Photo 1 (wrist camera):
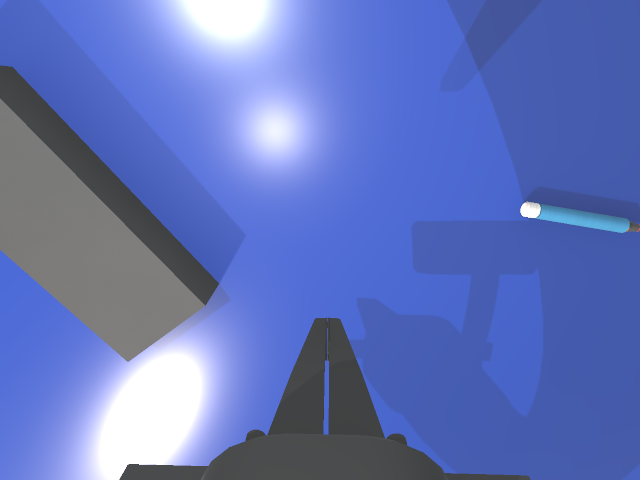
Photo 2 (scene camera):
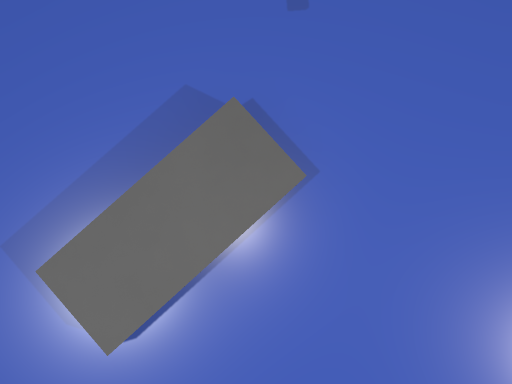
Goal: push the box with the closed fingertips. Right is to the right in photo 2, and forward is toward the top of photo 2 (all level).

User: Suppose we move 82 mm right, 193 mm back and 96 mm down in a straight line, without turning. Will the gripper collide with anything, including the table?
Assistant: Yes
